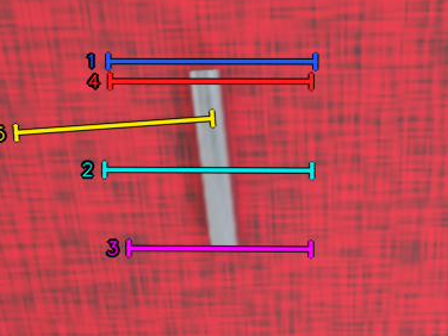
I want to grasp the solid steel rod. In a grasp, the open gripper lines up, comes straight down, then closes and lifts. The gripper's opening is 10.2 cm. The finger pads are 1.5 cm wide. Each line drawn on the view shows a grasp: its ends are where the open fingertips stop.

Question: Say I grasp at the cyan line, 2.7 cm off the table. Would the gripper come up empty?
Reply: Yes.
